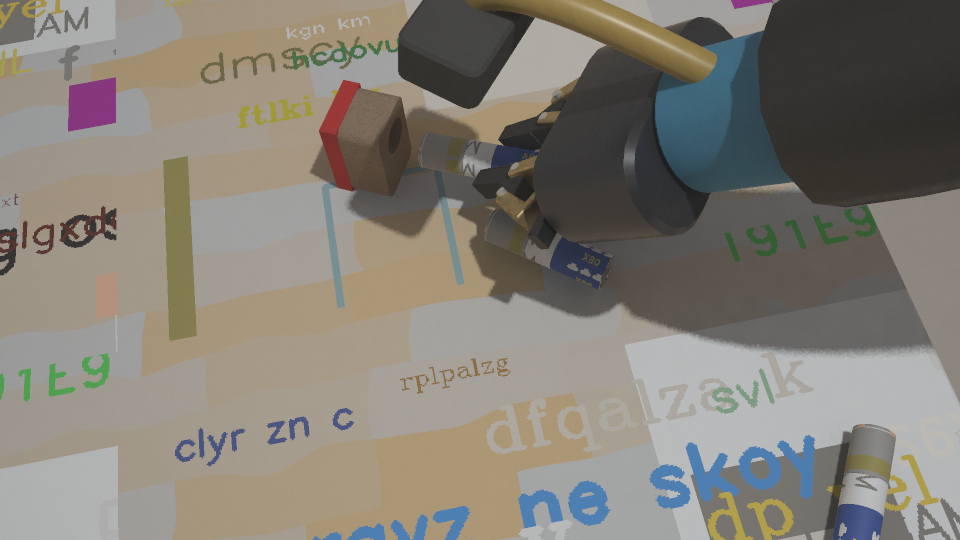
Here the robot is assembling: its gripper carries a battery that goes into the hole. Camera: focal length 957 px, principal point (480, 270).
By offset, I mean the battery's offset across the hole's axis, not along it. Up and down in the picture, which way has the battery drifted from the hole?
Down

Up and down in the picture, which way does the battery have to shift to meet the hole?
Up

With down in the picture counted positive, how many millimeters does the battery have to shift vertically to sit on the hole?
-3.5 mm

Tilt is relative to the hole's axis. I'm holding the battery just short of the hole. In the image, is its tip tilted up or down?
Down

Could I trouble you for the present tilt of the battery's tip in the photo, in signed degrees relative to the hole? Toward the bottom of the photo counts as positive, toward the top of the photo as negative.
+2°
